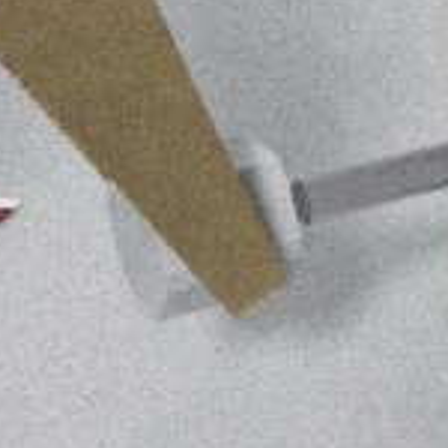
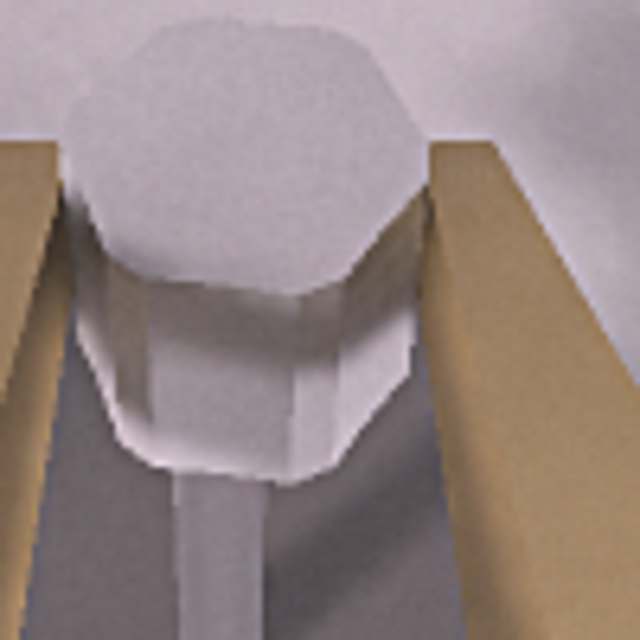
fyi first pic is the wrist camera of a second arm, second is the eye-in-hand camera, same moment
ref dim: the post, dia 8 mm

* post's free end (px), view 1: (301, 202)
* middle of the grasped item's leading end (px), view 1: (269, 208)
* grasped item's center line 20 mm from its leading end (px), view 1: (157, 237)
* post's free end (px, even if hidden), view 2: (217, 380)
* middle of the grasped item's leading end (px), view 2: (244, 337)
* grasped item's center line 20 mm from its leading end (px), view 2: (244, 176)
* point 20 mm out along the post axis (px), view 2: (215, 226)
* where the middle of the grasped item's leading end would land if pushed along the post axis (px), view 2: (244, 373)
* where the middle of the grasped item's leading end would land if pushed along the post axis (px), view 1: (296, 201)

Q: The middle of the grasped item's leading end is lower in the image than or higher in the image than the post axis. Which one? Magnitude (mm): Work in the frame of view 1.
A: higher, 0.5 mm

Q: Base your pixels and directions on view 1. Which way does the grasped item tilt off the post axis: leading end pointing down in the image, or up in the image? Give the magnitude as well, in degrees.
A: 0°

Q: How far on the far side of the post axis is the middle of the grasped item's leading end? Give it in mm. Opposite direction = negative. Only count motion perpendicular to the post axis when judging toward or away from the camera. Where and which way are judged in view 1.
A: 2.2

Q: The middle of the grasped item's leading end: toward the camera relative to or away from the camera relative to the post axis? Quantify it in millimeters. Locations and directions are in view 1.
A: away, 2.2 mm
